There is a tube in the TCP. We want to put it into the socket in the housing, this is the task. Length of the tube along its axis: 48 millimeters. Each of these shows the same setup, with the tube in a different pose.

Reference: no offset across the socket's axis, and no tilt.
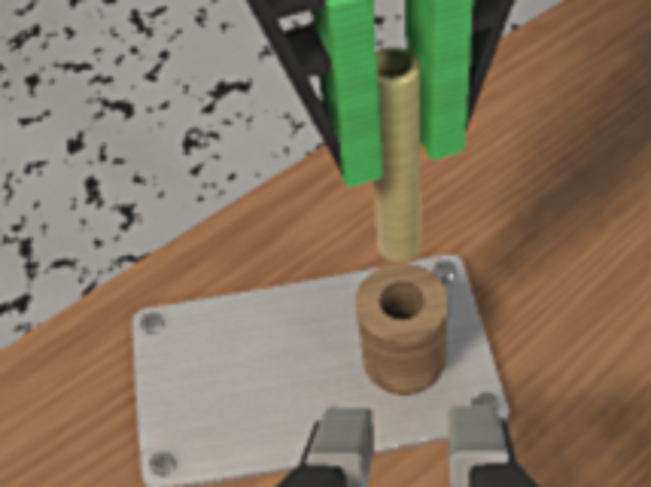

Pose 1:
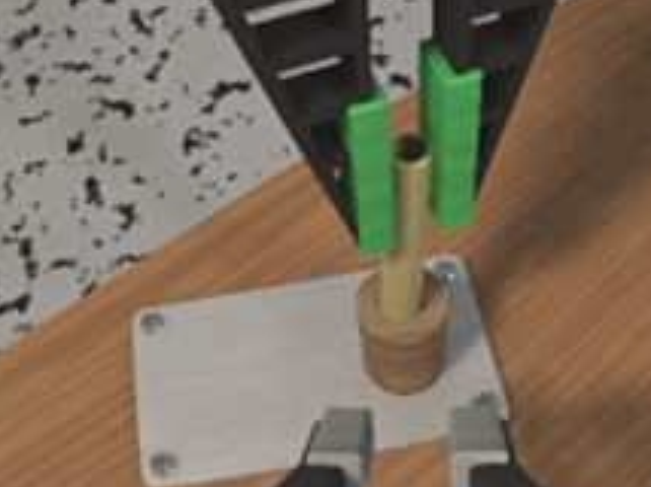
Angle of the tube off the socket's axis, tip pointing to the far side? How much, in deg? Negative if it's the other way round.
-3
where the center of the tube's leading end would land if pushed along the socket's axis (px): [400, 306]

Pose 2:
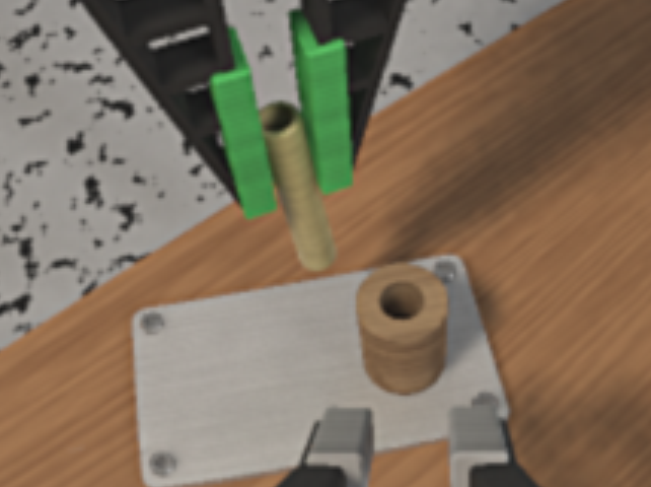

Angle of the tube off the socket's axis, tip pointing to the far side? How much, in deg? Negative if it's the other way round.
4
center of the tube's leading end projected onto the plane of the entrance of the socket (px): [318, 259]
